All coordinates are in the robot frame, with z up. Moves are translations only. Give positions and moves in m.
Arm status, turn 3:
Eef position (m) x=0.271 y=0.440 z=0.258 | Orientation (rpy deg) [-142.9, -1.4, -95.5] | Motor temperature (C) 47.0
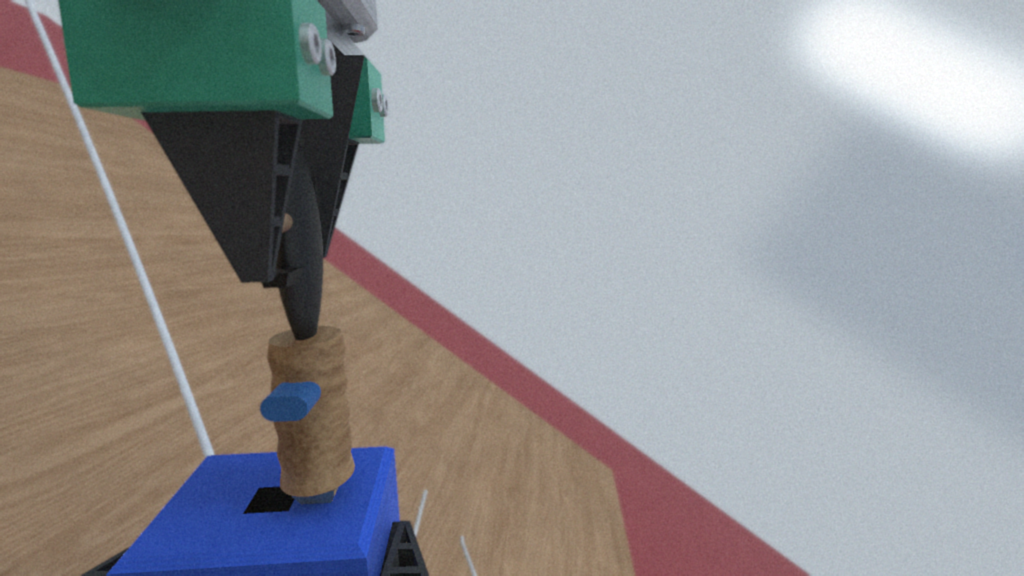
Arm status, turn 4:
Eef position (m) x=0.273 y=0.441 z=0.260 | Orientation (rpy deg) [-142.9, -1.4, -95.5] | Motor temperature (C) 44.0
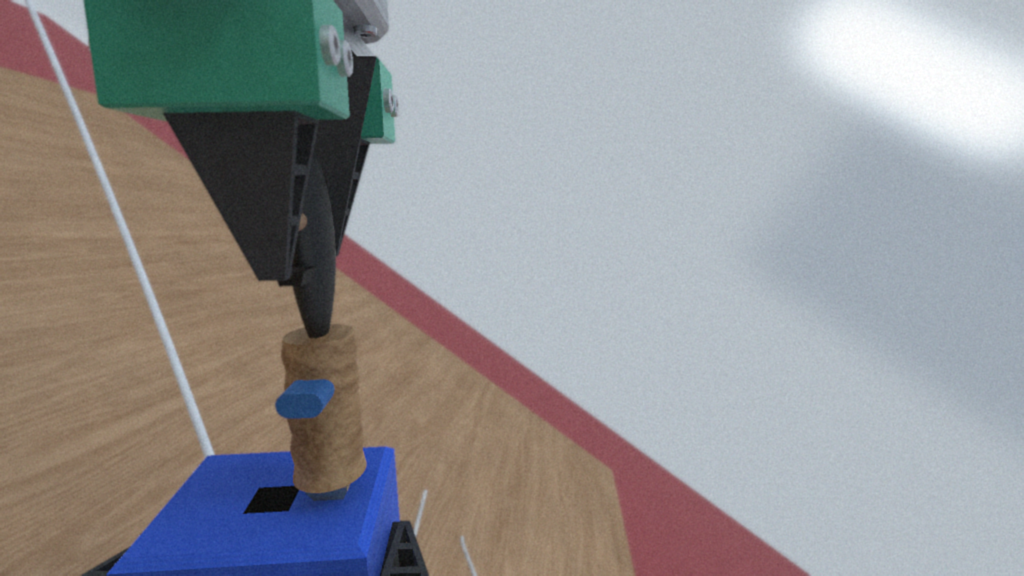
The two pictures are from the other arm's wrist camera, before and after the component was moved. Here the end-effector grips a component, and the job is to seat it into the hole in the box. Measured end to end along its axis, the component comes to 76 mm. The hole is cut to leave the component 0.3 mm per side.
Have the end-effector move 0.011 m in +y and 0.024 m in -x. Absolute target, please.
x=0.249 y=0.452 z=0.260
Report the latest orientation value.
[-142.9, -1.4, -95.5]
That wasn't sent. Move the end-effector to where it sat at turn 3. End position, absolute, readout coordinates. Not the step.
x=0.271 y=0.440 z=0.258
